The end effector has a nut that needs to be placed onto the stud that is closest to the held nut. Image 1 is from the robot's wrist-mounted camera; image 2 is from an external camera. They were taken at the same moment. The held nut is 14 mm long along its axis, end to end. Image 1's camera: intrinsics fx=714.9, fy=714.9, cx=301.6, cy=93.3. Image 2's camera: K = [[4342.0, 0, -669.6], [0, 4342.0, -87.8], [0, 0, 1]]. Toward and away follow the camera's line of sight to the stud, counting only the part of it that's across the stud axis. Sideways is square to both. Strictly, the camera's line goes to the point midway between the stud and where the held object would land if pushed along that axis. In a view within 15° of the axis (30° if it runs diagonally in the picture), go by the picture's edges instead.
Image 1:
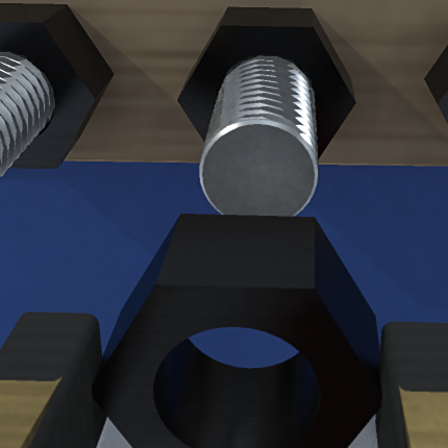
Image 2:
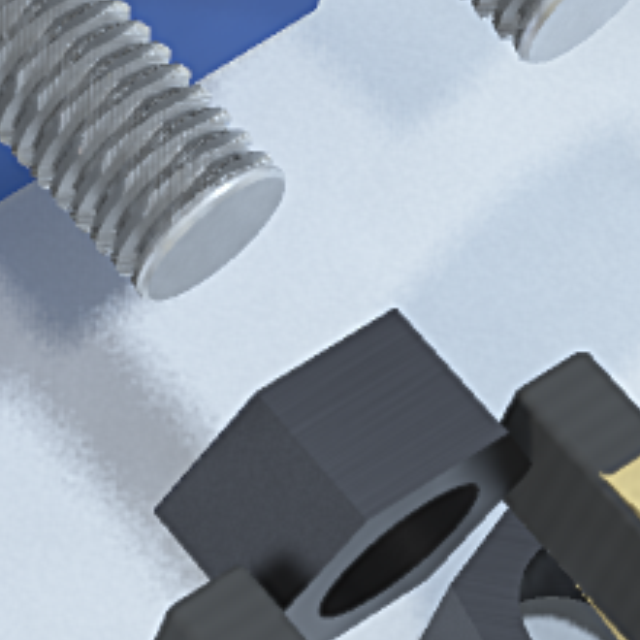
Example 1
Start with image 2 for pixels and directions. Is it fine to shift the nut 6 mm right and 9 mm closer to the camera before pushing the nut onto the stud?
Yes. It's already straight, so go ahead.
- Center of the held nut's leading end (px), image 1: (248, 310)
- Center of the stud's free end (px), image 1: (258, 176)
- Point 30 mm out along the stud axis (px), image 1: (241, 325)
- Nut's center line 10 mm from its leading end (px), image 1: (240, 370)
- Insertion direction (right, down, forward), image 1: [-0.01, -0.34, 0.94]
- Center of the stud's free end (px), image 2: (216, 239)
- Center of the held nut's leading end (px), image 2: (289, 425)
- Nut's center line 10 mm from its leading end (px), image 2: (369, 517)
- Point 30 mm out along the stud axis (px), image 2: (469, 512)
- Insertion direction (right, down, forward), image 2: [-0.57, -0.68, 0.46]
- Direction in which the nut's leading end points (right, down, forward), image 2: [-0.55, -0.69, 0.47]
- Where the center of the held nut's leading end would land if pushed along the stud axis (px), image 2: (185, 310)
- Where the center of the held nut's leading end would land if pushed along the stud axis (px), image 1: (254, 249)
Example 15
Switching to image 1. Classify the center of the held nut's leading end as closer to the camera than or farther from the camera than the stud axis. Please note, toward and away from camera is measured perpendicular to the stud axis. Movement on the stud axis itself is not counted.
Farther
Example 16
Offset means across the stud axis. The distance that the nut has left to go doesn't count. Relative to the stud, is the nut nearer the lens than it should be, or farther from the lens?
Farther
